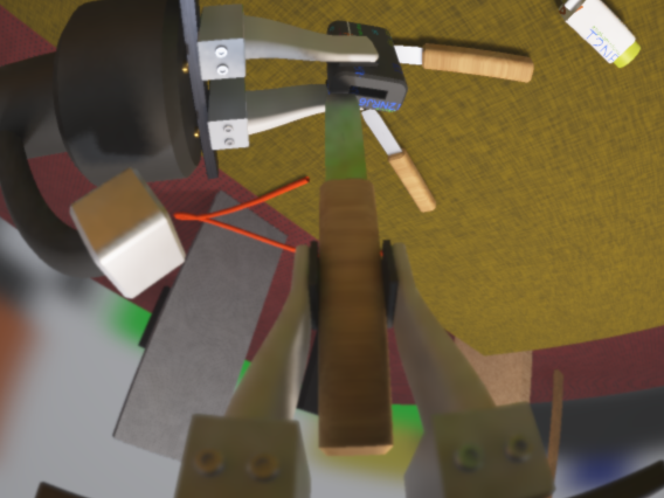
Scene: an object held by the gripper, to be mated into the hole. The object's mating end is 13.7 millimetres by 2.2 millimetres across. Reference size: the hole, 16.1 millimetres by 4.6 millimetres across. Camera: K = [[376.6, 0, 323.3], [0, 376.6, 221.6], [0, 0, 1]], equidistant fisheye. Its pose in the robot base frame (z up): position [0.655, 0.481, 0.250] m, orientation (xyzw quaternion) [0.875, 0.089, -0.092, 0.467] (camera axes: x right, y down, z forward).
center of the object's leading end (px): (341, 94)
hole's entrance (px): (368, 92)
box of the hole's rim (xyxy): [348, 85, 387, 99]
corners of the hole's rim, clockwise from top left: (350, 85), (387, 91), (385, 99), (348, 94)
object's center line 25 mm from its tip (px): (343, 134)
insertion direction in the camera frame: [-0.03, -0.84, 0.55]
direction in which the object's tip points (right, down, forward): [0.00, -0.83, 0.56]
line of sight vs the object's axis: 36 degrees
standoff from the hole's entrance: 0.0013 m
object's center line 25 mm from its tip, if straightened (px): (345, 135)

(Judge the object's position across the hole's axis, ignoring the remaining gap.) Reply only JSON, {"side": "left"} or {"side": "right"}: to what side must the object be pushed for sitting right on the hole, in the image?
{"side": "right"}

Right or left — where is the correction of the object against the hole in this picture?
Right

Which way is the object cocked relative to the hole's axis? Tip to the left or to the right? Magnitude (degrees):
right, 1 degree

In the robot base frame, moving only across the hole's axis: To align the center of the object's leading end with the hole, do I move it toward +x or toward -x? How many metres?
+x, 0.0109 m

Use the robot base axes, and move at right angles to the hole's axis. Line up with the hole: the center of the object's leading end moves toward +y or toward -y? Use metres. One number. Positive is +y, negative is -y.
0.0009

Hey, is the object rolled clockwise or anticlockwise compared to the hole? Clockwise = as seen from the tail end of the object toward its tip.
anticlockwise

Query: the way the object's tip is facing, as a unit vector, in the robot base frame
[-0.25, -0.02, -0.97]

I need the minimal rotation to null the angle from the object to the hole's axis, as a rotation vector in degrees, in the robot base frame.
[1, 2, 0]

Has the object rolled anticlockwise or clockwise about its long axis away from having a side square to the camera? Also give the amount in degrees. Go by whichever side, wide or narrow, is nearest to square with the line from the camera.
clockwise, 3 degrees

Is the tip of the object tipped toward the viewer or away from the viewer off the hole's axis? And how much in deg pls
away, 1 degree
